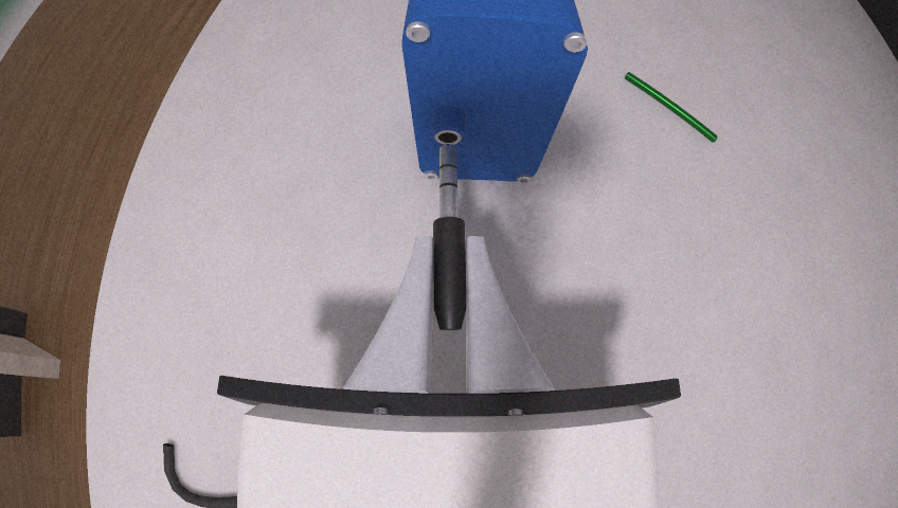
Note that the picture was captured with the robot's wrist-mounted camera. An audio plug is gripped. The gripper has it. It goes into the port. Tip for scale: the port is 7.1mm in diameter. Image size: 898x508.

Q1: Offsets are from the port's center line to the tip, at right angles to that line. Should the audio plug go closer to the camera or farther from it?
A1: Closer

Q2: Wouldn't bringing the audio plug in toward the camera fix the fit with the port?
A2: Yes

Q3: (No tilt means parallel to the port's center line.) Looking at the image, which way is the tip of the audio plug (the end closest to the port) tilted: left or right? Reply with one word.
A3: left
